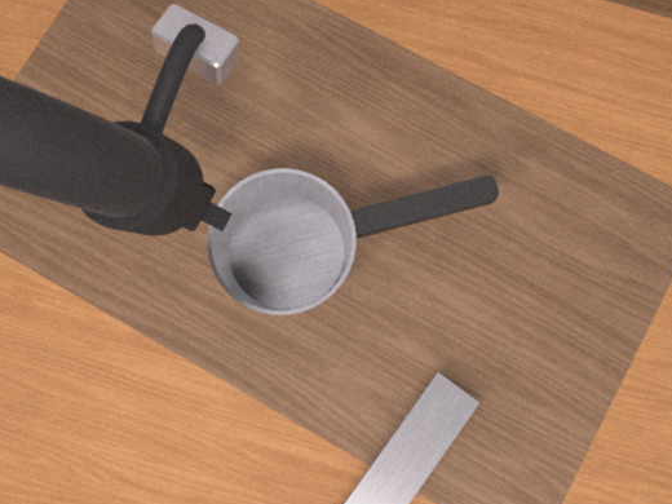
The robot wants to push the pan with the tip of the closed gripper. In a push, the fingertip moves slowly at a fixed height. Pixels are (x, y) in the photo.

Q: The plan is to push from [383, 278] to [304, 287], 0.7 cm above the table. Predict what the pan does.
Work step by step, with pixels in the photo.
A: In the photo, it goes mostly left.
The center of mass is at [295, 245].
The push's line passes below the center of mass.
Pushing left, below the center of mass, turns it clockwise.
Answer: It slides, and turns clockwise by about 40° (seen from above).
